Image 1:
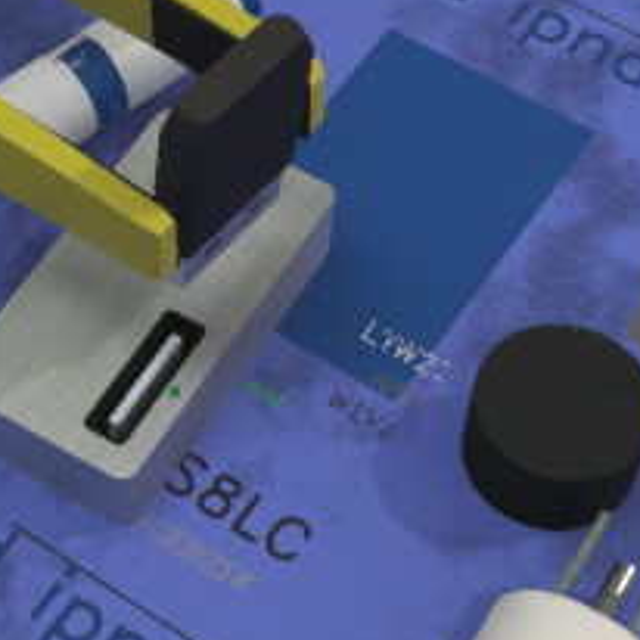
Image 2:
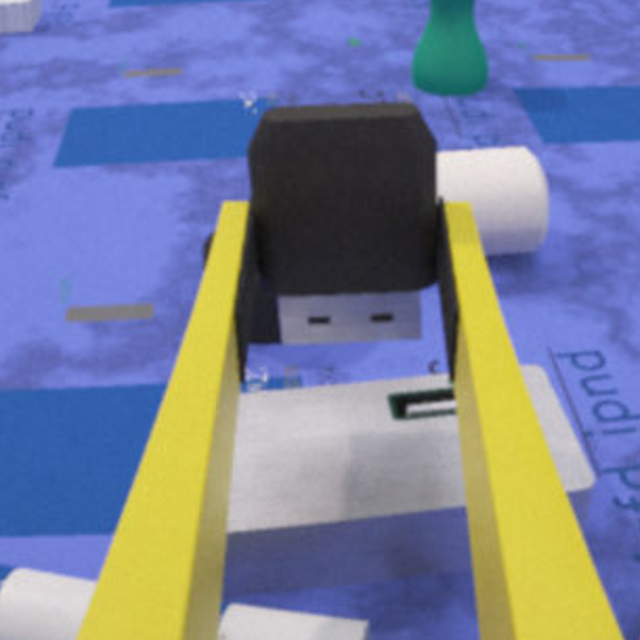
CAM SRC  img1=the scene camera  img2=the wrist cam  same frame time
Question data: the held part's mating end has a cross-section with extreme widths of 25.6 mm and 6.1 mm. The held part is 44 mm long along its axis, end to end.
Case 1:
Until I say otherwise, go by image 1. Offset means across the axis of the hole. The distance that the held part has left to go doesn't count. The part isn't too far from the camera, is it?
Yes, it is.
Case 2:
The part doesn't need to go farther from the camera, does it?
No, it doesn't.
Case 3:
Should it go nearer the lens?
Yes
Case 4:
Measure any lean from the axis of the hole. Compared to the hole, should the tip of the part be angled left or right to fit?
Right.
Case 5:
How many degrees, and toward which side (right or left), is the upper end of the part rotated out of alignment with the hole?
4° to the right
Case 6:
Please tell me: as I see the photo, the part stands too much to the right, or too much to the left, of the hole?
Too much to the right
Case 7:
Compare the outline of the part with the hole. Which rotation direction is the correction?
Counterclockwise
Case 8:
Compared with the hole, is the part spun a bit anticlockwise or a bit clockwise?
clockwise
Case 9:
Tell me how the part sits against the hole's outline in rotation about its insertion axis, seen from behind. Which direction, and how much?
Clockwise, 8 degrees
